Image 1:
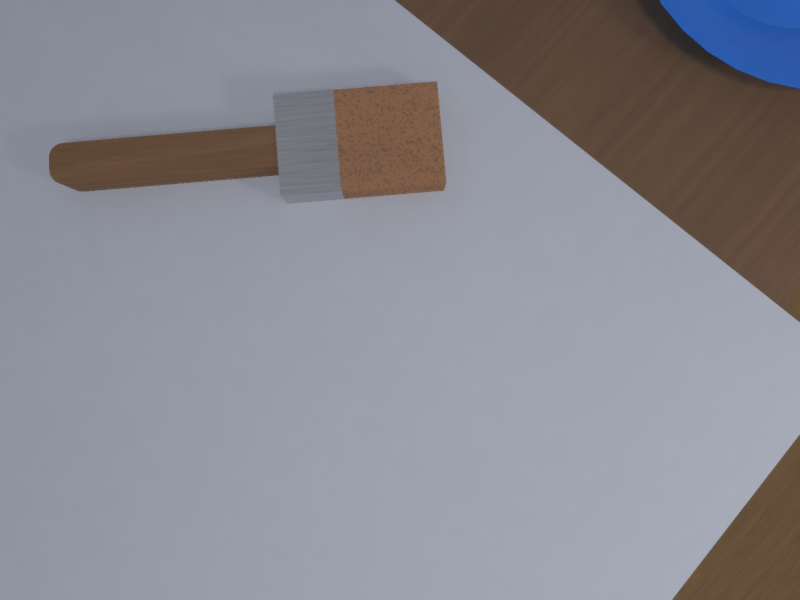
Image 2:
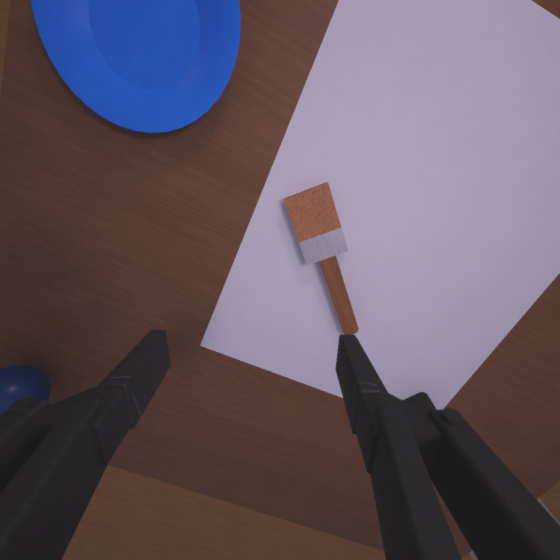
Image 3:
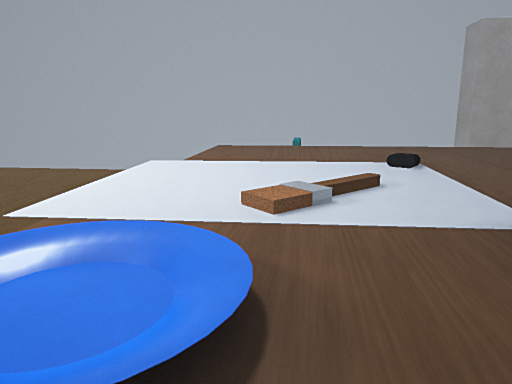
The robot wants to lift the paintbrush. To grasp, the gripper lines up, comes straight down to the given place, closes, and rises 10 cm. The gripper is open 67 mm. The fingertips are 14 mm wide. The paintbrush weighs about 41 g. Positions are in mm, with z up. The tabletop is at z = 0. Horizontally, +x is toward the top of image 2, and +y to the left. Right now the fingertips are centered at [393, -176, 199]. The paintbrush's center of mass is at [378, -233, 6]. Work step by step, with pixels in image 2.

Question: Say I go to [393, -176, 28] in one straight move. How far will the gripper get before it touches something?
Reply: Path of the gripper's tip: [253, 350] to [270, 245]
Height above the table: 199 mm to 28 mm
Nothing is in the way.
Answer: All the way
